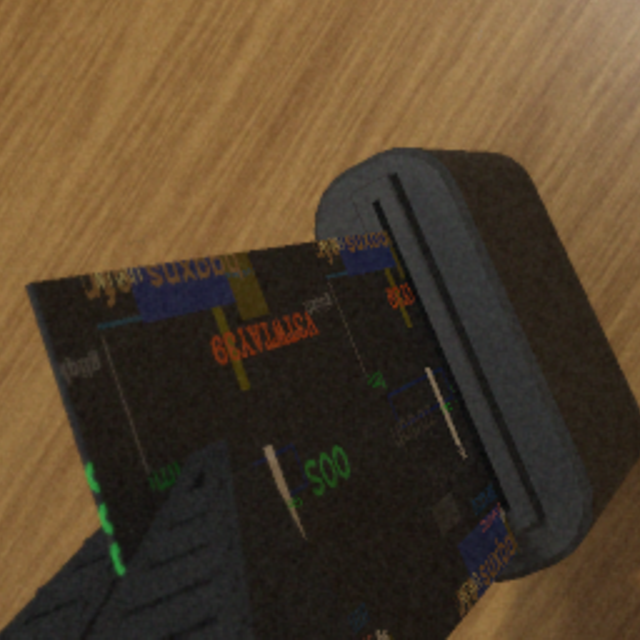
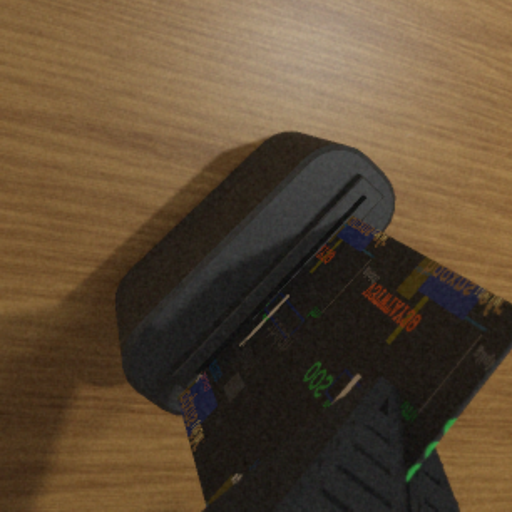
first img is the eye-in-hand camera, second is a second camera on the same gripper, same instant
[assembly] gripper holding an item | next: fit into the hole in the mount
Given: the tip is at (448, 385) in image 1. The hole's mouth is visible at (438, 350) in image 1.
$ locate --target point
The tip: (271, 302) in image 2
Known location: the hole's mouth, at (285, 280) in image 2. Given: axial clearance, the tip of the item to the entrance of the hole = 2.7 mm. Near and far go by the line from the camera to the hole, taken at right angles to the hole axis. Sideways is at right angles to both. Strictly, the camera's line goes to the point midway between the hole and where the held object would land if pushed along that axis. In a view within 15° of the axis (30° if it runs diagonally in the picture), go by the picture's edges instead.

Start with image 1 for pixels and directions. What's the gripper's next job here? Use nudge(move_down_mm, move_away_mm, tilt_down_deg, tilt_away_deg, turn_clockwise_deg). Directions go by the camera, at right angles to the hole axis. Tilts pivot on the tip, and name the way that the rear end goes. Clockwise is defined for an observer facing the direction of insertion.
nudge(-5.6, 0.1, 0, 0, -1)
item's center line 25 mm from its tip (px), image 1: (388, 419)
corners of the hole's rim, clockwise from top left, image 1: (373, 207), (380, 204), (509, 505), (501, 508)
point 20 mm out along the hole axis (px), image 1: (392, 371)
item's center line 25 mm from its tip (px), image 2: (297, 335)
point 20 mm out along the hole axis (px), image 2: (307, 302)
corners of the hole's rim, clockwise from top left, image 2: (360, 196), (364, 200), (202, 373), (197, 369)
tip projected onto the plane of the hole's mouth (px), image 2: (268, 299)
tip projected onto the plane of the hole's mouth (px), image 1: (453, 382)
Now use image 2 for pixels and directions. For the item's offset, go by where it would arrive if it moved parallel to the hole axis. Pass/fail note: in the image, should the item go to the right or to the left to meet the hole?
To the right
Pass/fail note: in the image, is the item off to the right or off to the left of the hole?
Off to the left
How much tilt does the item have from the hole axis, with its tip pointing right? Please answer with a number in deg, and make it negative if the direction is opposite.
0
